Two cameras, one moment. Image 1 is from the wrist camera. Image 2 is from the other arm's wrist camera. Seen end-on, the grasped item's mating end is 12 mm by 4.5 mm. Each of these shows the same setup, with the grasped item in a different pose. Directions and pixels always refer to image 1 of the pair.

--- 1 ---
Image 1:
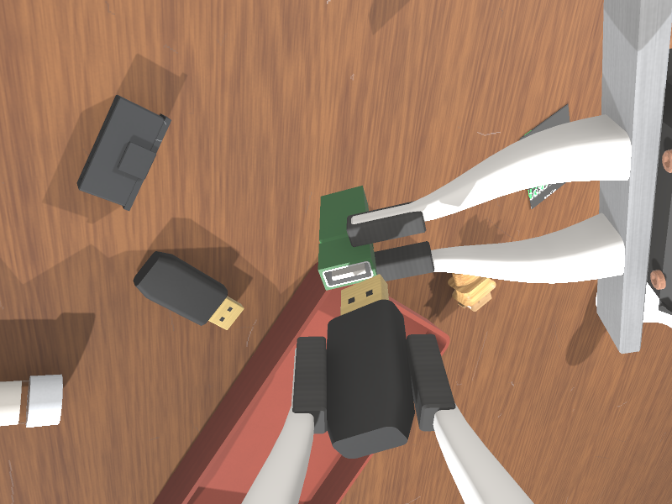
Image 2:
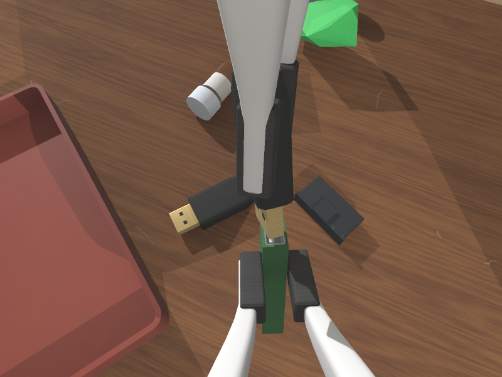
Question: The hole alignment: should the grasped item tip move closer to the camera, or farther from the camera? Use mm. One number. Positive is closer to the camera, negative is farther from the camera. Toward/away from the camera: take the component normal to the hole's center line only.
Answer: 1
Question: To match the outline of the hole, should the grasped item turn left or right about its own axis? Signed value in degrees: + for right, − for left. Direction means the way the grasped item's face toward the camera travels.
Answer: 15
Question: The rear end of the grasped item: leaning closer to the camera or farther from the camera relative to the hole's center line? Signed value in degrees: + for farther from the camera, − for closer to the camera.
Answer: 5
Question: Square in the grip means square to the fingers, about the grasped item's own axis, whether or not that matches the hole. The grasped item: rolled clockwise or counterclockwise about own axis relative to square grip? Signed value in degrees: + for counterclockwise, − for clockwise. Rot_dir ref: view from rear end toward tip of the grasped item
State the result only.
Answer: 31
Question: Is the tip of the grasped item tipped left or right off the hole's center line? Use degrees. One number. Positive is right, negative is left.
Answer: 2
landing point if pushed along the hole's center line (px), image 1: (363,275)

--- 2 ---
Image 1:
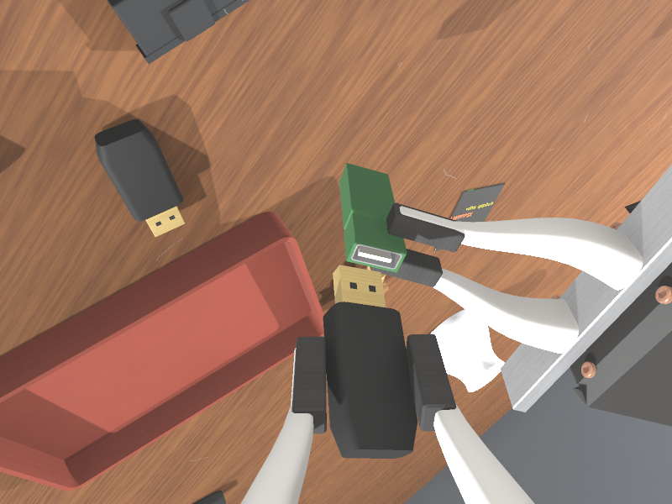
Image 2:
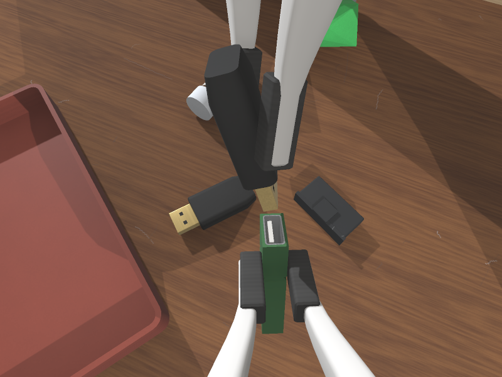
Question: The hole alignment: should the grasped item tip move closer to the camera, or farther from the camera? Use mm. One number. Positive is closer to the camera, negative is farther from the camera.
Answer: -2
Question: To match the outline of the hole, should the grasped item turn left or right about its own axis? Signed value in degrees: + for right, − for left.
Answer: -5
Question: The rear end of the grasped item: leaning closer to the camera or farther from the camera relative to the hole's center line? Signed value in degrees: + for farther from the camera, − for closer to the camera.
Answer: 17
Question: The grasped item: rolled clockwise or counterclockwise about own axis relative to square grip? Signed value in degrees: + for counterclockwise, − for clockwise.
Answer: -23
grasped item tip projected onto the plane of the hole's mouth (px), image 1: (354,253)
